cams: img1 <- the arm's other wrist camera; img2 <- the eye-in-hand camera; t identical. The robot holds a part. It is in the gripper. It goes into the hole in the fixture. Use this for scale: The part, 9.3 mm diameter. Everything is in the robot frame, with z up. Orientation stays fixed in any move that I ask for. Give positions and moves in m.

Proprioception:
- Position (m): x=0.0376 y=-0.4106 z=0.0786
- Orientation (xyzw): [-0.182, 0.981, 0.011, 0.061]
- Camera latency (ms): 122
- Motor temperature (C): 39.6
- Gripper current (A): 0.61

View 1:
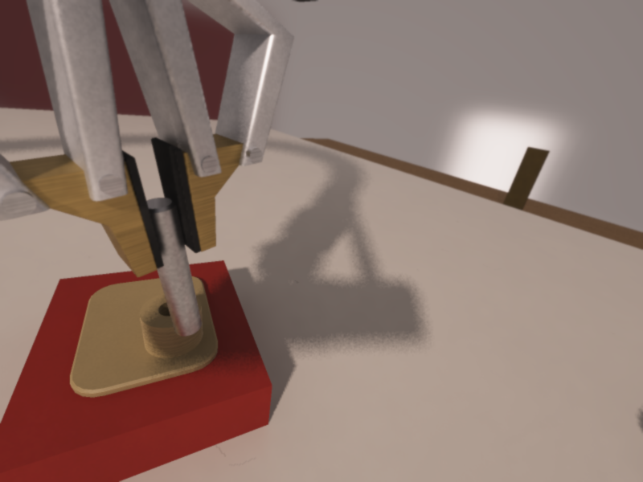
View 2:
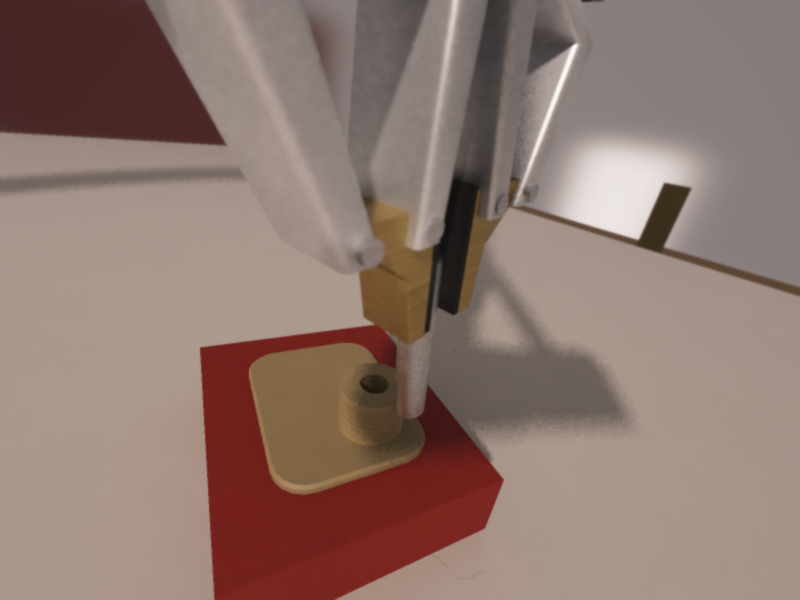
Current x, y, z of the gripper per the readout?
x=0.0376 y=-0.4106 z=0.0786

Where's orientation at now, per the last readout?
[-0.182, 0.981, 0.011, 0.061]

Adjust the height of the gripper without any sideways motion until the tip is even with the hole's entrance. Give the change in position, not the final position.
x=0.0000 y=0.0000 z=-0.0006

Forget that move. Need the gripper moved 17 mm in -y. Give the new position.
x=0.0376 y=-0.4276 z=0.0786
